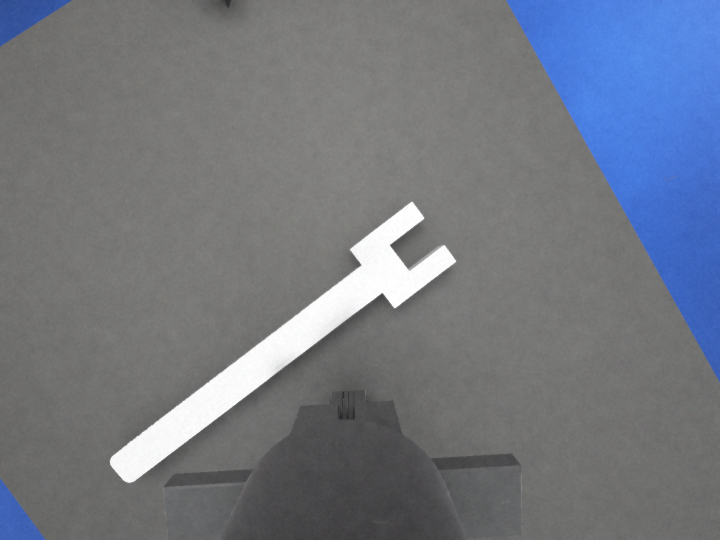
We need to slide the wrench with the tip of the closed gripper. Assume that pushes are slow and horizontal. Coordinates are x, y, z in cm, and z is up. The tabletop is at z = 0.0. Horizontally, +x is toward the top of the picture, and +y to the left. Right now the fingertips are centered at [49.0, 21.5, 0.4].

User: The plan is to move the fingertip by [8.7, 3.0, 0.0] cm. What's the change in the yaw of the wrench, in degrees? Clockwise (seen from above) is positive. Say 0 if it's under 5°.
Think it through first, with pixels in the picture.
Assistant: The push goes from [349, 406] to [287, 233].
In the picture, it goes mostly up.
The center of mass is at [291, 339].
The push's line passes right of the center of mass.
Pushing up, right of the center of mass, turns it counterclockwise.
Answer: -28
